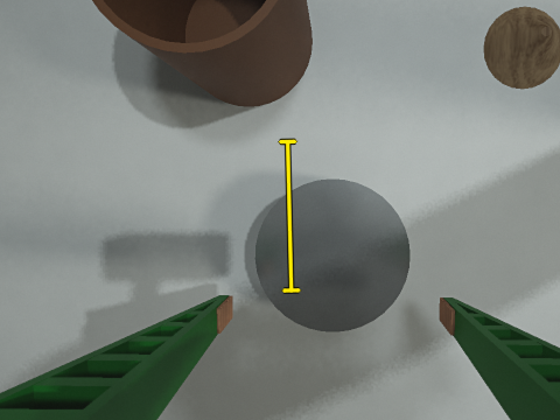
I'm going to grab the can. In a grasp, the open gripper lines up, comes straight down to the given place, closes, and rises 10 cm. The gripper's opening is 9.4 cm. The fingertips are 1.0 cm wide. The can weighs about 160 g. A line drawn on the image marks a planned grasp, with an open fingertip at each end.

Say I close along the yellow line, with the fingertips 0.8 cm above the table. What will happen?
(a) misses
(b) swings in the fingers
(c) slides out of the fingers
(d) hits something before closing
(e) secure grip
d
